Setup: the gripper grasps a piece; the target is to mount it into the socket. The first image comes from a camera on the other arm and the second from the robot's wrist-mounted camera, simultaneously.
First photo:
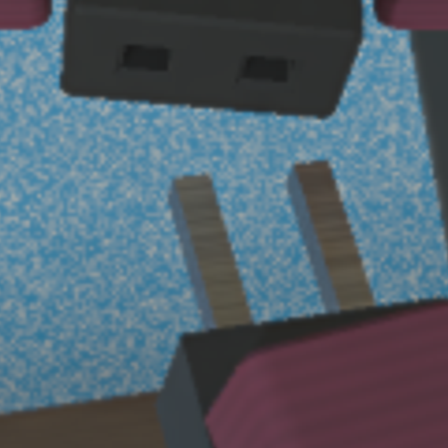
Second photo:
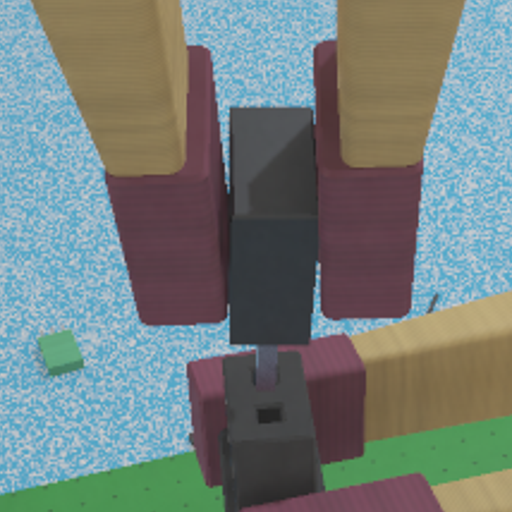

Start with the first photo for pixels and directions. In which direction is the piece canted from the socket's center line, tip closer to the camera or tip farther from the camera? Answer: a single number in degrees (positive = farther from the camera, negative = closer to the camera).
1

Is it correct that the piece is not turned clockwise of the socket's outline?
No

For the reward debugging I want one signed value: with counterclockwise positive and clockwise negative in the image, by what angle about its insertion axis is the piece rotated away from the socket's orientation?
-3°

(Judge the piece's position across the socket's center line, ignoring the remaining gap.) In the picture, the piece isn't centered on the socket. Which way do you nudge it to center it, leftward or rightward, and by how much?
Leftward, 3 mm

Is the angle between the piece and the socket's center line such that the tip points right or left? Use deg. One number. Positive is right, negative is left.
-15

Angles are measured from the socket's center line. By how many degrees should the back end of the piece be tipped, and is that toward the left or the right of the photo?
15°, toward the left.
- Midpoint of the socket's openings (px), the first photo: (208, 68)
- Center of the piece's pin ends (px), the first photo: (248, 178)
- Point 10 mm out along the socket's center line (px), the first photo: (205, 203)
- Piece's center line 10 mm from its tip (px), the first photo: (289, 314)
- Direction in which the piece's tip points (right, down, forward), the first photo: [-0.26, -0.86, 0.44]
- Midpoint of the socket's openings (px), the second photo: (266, 393)
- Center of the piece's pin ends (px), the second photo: (264, 357)
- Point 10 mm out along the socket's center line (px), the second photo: (262, 331)
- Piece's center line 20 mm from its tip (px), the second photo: (269, 244)
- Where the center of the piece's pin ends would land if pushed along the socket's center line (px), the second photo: (267, 406)
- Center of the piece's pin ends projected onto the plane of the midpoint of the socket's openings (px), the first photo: (249, 73)

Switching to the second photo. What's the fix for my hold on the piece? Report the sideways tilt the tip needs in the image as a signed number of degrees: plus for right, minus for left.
4°

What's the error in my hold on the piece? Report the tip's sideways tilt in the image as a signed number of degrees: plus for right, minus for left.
-4°
